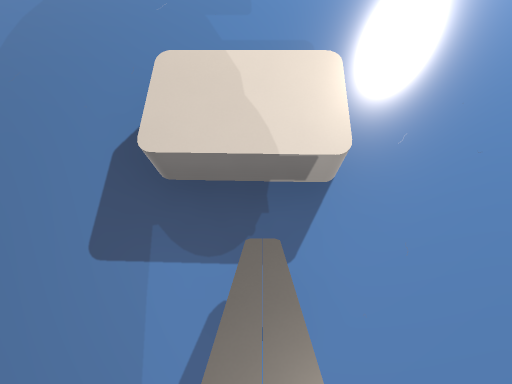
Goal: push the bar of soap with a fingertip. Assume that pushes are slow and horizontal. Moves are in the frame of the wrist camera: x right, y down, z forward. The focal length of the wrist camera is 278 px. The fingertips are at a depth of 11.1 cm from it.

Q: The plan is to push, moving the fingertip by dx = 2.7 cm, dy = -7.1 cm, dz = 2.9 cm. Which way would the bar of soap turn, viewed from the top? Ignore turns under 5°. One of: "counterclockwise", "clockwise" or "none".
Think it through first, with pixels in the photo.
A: The push goes from [262, 242] to [314, 90].
In the photo, it goes mostly up.
The center of mass is at [247, 115].
The push's line passes right of the center of mass.
Pushing up, right of the center of mass, turns it counterclockwise.
Answer: counterclockwise

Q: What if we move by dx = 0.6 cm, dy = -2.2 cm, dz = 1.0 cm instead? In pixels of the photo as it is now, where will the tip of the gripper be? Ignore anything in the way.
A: [275, 188]

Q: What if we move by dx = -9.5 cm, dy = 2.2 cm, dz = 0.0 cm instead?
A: [25, 297]

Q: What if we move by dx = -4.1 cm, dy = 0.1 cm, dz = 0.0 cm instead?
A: [161, 244]
